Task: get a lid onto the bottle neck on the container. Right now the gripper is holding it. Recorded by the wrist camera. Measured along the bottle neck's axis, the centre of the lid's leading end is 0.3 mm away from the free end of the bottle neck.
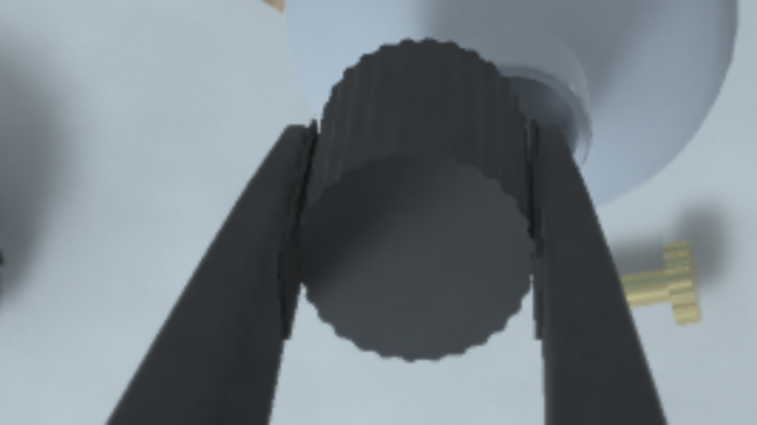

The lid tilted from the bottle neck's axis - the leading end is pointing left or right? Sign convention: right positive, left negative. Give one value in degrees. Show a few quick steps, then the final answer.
Leading end at (423, 133)
20 mm back along its center line: (418, 216)
If it were straight, that would be at (415, 216)
The difference has a component of 2.7 px right
At about 9.89 px/mm, that's 2.7 / 9.89 = 0.3 mm
Its rear end leans asin(0.3 / 20) = 1° that way, so its leading end points left
Answer: -1
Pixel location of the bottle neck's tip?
(513, 135)
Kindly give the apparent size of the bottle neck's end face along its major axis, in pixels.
156
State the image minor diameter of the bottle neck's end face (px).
141
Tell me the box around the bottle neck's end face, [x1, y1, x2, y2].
[435, 63, 591, 204]
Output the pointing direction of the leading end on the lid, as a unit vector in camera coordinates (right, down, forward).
[-0.01, -0.44, 0.90]
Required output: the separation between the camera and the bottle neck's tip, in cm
18.7 cm
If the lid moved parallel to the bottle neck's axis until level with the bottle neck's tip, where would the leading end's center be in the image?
(424, 132)
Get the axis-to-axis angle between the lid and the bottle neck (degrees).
1
